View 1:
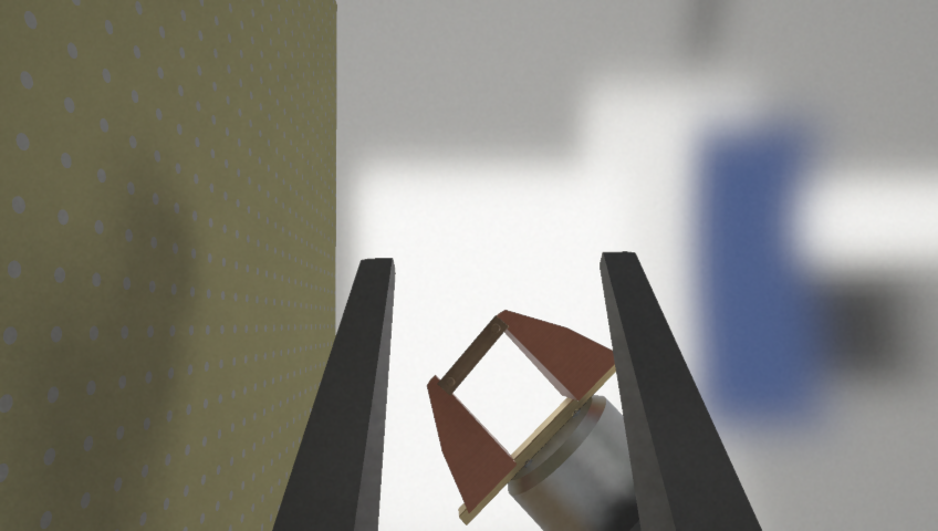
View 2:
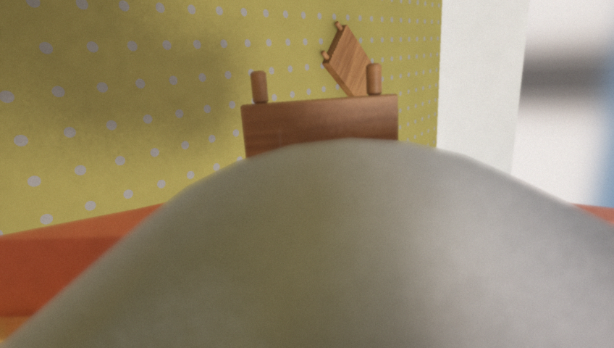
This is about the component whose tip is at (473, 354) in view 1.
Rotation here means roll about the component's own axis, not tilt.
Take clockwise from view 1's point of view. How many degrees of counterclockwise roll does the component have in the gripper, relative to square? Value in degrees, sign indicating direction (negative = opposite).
6
